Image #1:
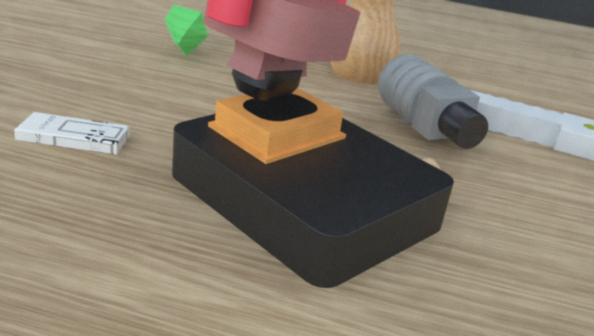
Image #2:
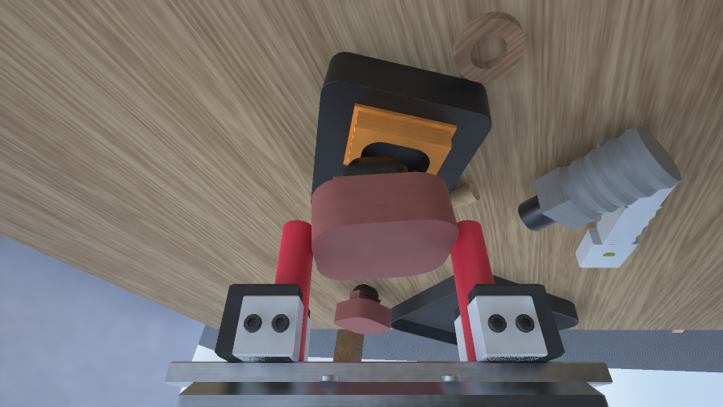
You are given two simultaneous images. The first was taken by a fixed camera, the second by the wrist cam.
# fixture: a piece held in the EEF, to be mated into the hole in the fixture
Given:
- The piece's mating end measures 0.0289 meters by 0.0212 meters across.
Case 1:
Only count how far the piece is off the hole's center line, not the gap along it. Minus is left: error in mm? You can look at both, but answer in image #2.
-9.1 mm

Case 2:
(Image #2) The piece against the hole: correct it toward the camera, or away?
away

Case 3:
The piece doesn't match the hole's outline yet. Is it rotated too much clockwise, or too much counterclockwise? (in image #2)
It's rotated too much counterclockwise.

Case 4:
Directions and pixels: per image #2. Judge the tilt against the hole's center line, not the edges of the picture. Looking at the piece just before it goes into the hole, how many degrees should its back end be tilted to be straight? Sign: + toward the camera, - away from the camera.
+3°

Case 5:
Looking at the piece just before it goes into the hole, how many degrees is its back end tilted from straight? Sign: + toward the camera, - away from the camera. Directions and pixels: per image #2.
-3°

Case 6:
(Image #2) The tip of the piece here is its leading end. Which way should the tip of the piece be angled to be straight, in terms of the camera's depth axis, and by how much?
Away from the camera, 3°

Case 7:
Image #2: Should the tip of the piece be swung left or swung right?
It should be swung right.
